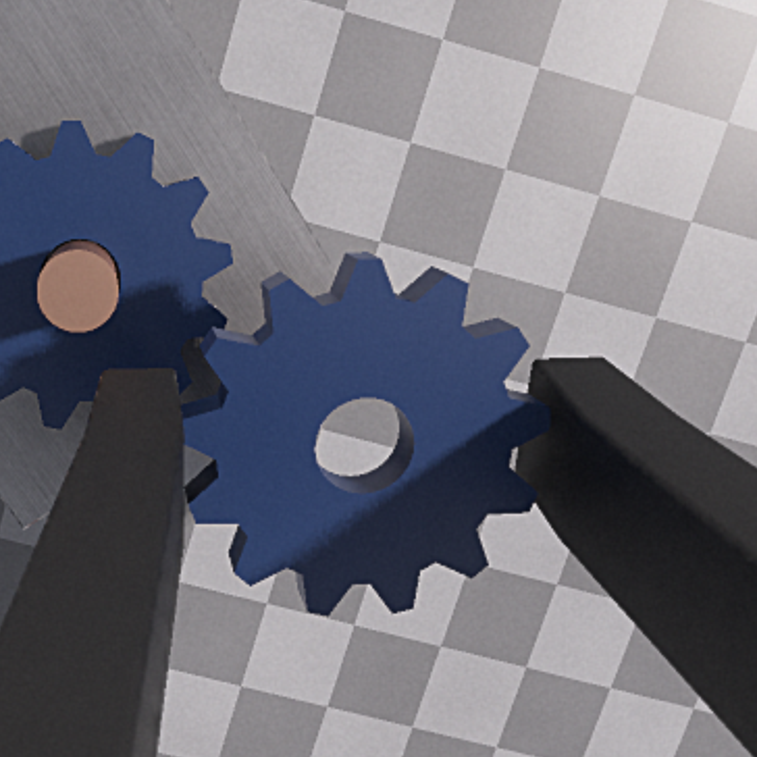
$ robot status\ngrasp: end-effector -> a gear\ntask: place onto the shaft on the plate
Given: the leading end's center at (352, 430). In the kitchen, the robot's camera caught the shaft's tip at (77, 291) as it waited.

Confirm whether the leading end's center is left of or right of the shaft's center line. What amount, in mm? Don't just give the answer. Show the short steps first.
Leading end at (352, 430), shaft at (77, 291)
Gap along the axis ≈ 9.5 mm
Pushed straight on, it lands at (336, 415)
Its miss has a component of 261.3 px right
Scale that way ≈ 7.49 px/mm
Offset = 261.3 / 7.49 = 34.9 mm
So: right, 34.9 mm
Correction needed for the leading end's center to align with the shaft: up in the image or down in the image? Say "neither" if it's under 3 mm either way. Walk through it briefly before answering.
Leading end at (352, 430), shaft at (77, 291)
Gap along the axis ≈ 9.5 mm
Pushed straight on, it lands at (336, 415)
Its miss has a component of 125.3 px down in the image
Scale that way ≈ 7.45 px/mm
Offset = 125.3 / 7.45 = 16.8 mm
So: up
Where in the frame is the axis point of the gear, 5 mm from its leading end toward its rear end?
(360, 441)
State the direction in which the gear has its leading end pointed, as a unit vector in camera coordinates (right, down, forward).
[-0.02, -0.27, 0.96]
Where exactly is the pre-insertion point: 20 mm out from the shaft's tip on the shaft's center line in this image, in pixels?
(74, 307)
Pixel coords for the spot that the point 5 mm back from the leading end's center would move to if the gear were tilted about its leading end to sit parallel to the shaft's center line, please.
(360, 439)
